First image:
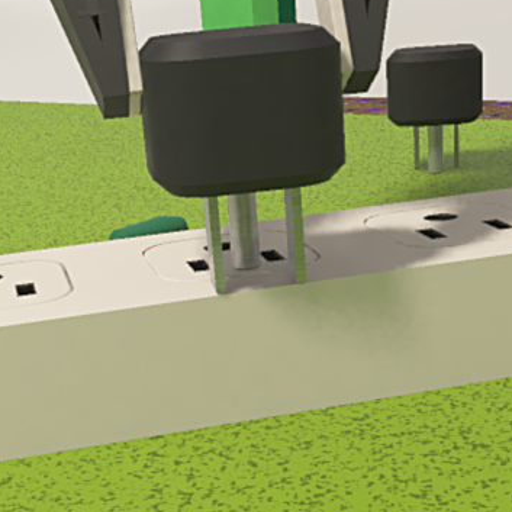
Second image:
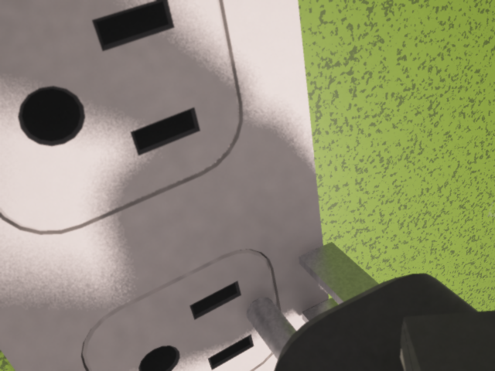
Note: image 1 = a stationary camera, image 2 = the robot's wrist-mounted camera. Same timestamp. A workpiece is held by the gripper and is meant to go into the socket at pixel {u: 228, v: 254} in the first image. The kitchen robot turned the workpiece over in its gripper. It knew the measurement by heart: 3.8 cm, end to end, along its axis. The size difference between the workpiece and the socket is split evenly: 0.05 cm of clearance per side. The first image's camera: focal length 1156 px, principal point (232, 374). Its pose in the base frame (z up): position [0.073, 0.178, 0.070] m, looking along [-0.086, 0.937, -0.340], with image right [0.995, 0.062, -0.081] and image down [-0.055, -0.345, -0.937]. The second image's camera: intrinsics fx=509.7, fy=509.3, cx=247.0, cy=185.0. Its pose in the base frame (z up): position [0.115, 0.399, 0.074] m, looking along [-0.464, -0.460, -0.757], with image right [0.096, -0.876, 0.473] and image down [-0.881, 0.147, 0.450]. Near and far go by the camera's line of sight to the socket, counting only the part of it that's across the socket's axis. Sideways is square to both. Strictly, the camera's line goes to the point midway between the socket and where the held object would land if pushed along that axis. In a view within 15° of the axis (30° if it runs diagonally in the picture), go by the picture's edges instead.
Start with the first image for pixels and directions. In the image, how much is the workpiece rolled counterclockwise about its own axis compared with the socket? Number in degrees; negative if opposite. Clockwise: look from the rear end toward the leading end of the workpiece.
-5

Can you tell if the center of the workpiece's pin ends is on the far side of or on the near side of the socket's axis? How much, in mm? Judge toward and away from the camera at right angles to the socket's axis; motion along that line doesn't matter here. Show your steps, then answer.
The first image: leading end at (252, 276), socket at (228, 254)
The second image: leading end at (289, 292), socket at (194, 343)
Let g be the gap along the axis, d the offset away from the first image's camera, and s the offset to the right in the first image
s ≈ 3.7 mm
In the first image it looks -3.9 mm out along the axis: 0.97 g + 0.24 d = -3.9
In the second image it looks 17.0 mm across the axis (right is positive): -0.95 d + 0.33 s = 17.0
Solving: g = 0.1 mm, d = -16.6 mm
=> 16.6 mm to the near side

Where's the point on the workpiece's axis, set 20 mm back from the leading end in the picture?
(243, 151)

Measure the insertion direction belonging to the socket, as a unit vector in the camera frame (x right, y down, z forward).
[0.08, 0.94, 0.34]

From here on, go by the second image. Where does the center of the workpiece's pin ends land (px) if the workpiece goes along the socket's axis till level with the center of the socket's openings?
(288, 292)

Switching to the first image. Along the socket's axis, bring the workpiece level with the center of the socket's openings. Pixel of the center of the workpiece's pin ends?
(252, 277)
